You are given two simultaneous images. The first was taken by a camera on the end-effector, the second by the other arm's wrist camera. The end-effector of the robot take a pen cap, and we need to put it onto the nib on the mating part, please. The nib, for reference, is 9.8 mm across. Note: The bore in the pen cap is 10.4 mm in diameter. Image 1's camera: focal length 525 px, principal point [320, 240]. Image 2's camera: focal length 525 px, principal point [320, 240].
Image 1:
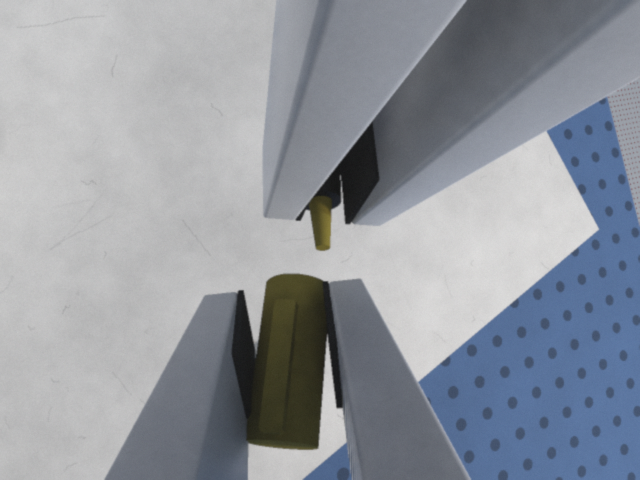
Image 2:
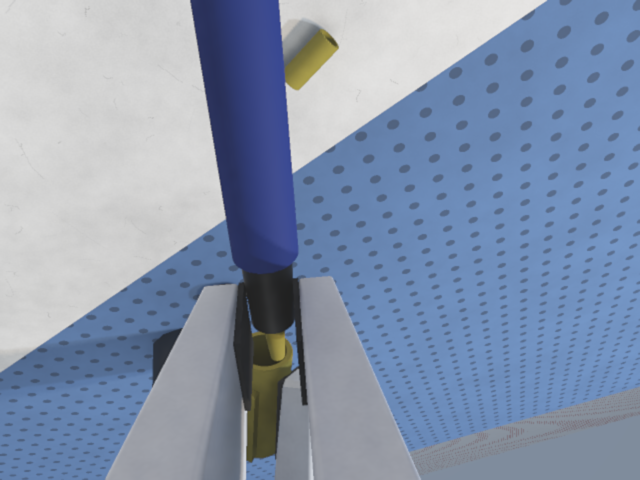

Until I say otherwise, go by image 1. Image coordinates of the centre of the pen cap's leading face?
[298, 285]
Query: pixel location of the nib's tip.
[322, 248]
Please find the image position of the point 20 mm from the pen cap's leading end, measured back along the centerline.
[287, 384]
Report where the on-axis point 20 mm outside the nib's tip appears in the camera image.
[328, 348]
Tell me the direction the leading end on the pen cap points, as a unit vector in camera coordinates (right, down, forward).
[0.08, -0.89, 0.45]
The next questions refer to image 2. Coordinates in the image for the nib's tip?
[277, 355]
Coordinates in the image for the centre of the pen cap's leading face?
[264, 349]
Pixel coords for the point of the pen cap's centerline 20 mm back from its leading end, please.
[261, 408]
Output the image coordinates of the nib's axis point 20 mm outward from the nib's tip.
[285, 416]
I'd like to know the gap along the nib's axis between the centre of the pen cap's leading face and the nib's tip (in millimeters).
5.4 mm
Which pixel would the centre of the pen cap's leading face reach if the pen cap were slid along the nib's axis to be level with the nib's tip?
[262, 332]
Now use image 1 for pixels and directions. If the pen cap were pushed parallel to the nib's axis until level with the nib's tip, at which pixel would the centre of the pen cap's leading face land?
[297, 261]
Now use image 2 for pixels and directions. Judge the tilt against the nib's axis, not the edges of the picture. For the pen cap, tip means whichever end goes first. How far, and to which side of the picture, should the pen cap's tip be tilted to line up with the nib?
8° to the left
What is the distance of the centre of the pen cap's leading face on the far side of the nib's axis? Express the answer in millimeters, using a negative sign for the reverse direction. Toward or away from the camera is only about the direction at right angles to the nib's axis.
7.8
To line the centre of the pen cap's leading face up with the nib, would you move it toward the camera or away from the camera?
toward
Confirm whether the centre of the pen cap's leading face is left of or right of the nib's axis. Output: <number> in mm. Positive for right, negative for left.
-2.8
